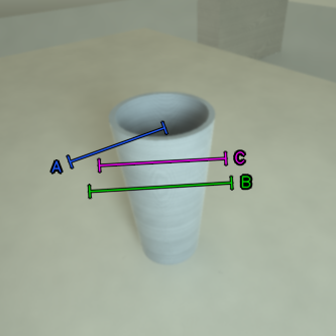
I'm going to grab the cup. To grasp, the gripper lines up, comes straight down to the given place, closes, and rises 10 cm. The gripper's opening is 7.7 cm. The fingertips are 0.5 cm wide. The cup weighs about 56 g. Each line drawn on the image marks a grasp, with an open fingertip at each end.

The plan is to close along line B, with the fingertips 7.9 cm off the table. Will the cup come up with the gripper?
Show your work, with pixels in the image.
Open fingertips: (89, 191) and (231, 182)
Way in: clear.
The fingers overlap it by 2.9 cm from their tips.
They meet a corner or a slope.
That's too steep for friction to hold.
Answer: No.
